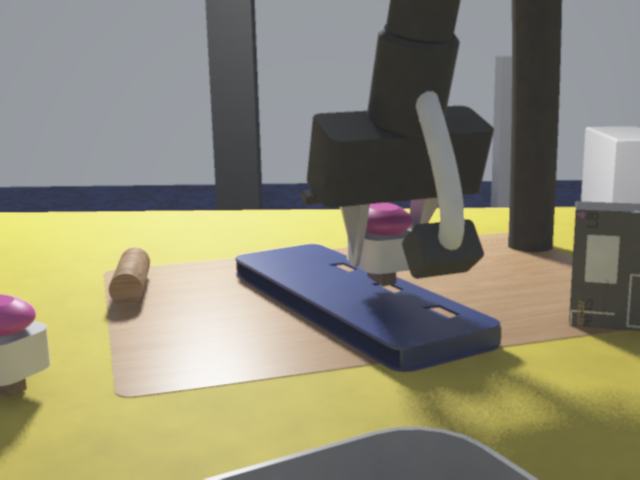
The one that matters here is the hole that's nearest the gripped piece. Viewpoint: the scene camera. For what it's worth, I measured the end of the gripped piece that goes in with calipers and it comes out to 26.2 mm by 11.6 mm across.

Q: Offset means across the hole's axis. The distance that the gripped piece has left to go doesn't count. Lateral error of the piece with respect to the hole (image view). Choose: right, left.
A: Left
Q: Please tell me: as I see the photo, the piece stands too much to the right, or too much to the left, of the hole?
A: Too much to the left
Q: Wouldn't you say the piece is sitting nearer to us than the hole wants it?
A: Yes
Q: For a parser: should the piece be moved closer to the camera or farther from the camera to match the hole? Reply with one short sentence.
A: It should be moved farther from the camera.
